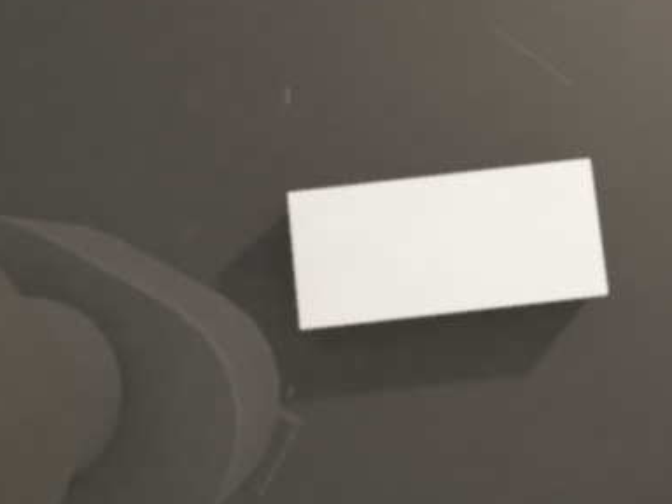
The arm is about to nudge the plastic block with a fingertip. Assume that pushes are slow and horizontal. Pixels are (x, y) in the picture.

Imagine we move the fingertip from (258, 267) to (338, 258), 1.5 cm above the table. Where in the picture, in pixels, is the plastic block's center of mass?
(446, 244)

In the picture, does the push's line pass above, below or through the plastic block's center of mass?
Through it

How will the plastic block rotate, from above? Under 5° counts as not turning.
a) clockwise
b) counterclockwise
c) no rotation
c
